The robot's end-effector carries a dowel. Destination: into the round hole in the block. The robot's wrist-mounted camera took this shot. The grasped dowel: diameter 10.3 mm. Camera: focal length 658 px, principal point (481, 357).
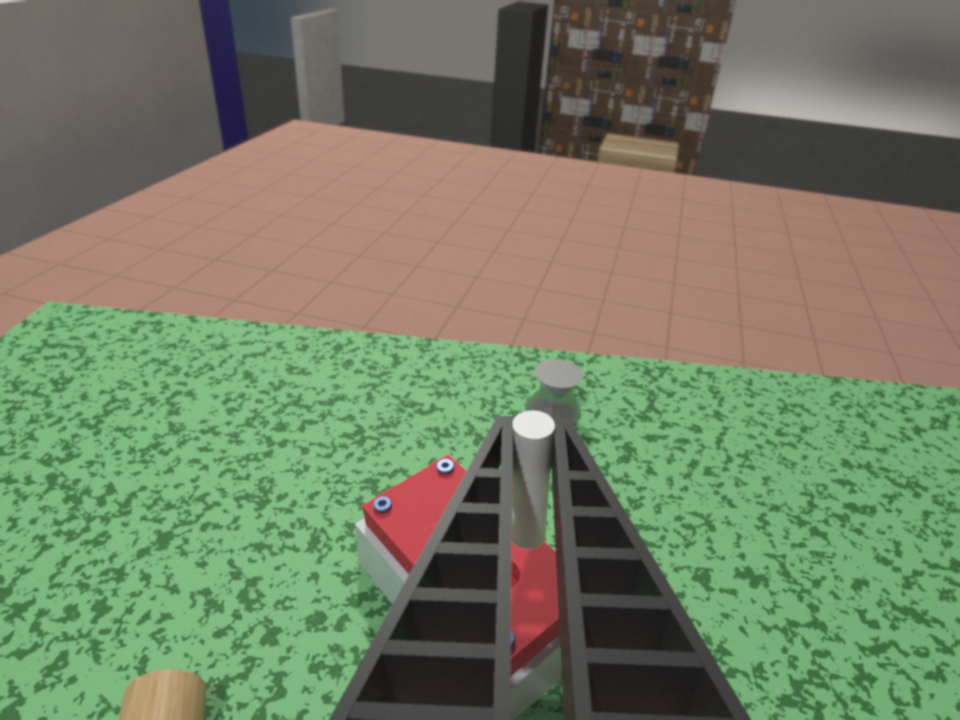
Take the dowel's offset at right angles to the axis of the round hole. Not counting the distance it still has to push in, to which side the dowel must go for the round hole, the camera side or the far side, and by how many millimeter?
To the far side, 7.9 mm.
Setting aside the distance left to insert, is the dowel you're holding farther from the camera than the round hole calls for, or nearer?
Nearer
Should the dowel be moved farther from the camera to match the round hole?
Yes
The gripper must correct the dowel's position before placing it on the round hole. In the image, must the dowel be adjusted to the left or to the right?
To the left
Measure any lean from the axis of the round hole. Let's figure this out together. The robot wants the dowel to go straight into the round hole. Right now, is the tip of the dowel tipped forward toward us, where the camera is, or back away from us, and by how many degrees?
Forward toward us, 2 degrees.
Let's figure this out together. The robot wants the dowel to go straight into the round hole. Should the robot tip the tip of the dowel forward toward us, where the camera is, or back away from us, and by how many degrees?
Back away from us, 2 degrees.
